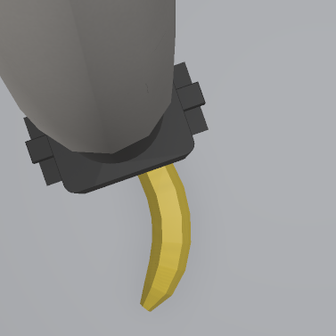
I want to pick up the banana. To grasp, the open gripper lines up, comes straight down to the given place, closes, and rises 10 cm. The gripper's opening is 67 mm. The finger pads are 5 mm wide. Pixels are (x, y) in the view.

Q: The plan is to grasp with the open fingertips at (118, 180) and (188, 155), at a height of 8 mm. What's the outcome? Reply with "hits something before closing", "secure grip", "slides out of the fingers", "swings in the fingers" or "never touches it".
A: secure grip
